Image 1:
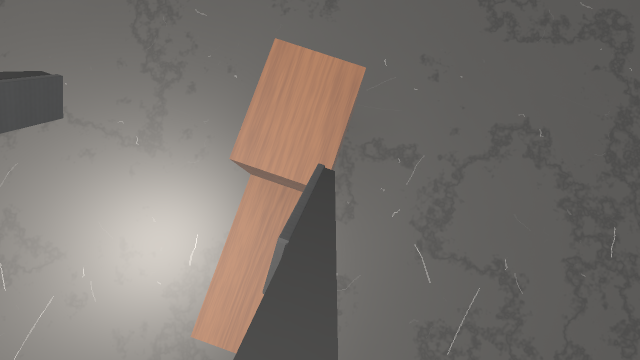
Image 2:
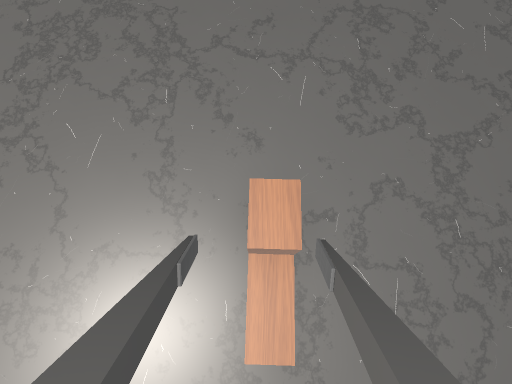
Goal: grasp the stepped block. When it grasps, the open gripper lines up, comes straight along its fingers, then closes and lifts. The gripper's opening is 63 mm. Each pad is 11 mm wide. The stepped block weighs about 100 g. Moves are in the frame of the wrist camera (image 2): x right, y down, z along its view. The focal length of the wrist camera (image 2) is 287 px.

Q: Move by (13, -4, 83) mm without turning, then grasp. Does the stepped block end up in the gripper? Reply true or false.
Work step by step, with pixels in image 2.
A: Open fingertips: (234, 220) and (310, 222)
Their height above the table: 40 mm
Way in: clear.
The fingers overlap it by 24 mm from their tips.
Width at the pads: 39 mm
Once gripped, the pads press on it head-on.
Weight: about 100 g
Center of mass: (272, 243)
The pads can hold that.
Answer: true

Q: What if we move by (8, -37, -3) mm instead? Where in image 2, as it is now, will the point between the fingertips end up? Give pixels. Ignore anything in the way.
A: (272, 176)

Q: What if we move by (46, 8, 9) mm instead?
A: (337, 256)

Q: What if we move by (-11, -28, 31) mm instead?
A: (239, 193)

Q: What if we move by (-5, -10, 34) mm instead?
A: (248, 220)
